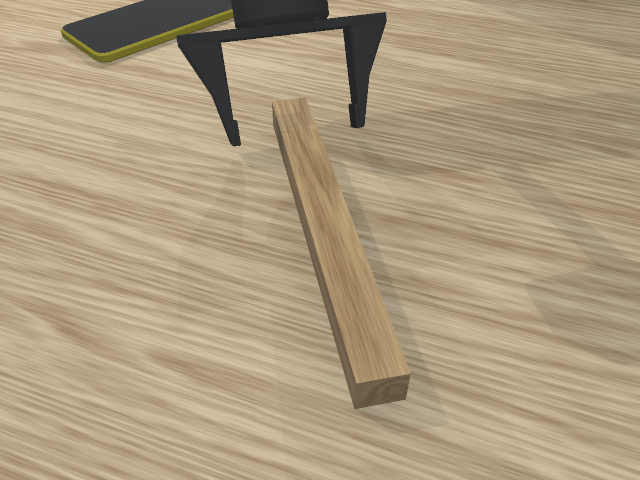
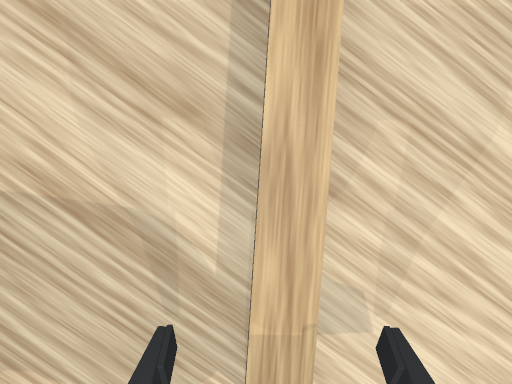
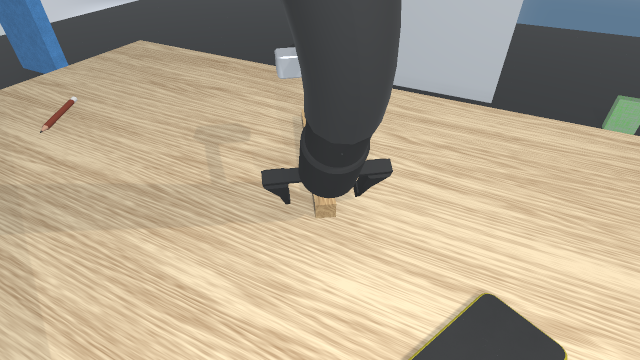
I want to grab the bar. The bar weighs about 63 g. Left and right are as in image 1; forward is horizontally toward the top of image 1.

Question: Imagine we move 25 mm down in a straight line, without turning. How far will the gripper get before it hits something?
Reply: About 6 mm
